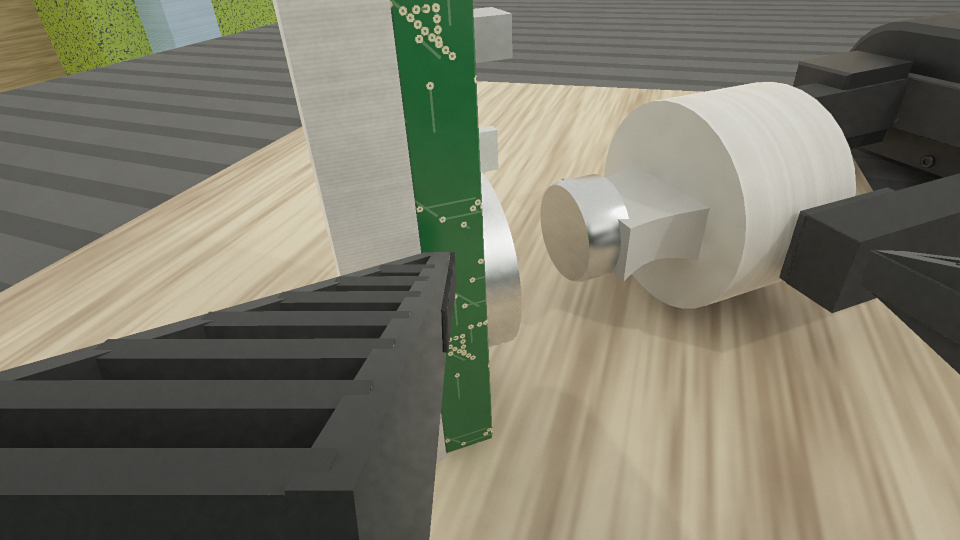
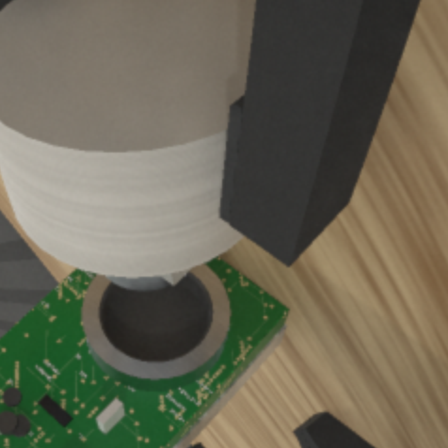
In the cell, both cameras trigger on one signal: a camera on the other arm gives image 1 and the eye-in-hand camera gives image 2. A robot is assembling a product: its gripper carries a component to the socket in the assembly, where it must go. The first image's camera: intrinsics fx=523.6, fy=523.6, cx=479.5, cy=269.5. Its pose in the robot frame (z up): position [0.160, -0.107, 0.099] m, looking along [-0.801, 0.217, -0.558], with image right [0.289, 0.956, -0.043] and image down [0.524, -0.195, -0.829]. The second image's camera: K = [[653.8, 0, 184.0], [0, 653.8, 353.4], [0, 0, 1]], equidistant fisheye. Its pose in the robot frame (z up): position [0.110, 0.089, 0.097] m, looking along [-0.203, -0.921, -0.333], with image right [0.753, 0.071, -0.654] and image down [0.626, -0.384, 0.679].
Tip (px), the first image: [562, 233]
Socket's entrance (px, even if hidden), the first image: [485, 255]
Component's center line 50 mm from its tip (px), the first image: [715, 195]
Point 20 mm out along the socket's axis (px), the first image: [560, 237]
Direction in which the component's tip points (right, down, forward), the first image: [-0.93, 0.24, -0.29]
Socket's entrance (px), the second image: [155, 310]
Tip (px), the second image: [146, 249]
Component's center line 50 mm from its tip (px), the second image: [134, 104]
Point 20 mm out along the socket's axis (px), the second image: [155, 273]
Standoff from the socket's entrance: 23.4 mm
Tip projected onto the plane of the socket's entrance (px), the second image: [148, 294]
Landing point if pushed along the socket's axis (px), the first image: [478, 253]
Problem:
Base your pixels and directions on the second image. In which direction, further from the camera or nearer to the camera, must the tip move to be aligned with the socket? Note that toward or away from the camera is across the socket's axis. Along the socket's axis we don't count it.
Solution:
Nearer
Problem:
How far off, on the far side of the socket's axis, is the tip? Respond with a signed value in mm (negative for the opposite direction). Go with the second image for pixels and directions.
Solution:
5.2
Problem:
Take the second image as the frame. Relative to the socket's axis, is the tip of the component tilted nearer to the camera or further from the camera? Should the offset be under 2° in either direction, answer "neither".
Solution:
neither
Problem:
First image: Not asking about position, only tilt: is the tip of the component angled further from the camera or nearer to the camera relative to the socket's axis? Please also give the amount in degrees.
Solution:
Nearer, 2°
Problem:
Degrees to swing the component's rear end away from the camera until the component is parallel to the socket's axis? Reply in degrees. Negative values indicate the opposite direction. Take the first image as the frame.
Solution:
-2
